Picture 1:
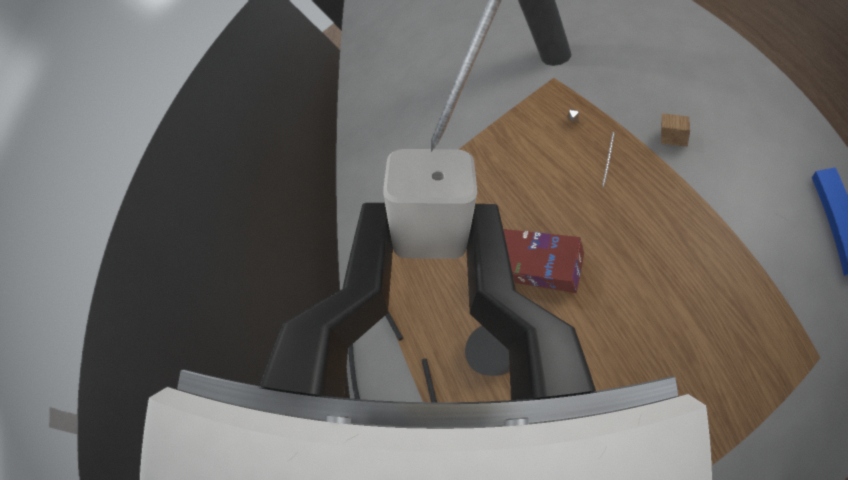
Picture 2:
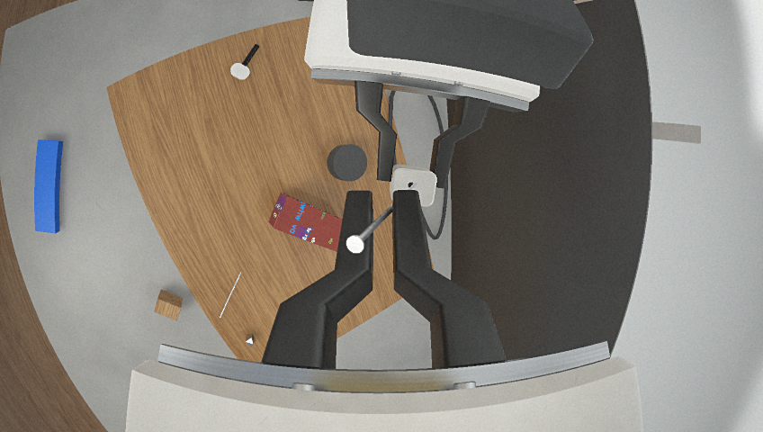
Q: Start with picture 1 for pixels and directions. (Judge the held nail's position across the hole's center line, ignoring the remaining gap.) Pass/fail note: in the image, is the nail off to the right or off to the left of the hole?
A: Off to the left

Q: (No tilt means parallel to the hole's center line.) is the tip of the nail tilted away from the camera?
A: no

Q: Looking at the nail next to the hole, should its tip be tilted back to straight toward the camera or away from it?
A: Its tip should be tilted back away from the camera.

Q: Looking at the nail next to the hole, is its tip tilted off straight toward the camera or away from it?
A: Its tip is tilted off toward the camera.

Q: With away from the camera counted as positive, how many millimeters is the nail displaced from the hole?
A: -2.8 mm

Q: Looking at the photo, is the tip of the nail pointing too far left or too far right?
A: It's pointing too far left.

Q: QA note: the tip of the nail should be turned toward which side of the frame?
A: Right

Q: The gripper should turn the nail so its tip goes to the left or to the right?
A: So the tip goes to the right.
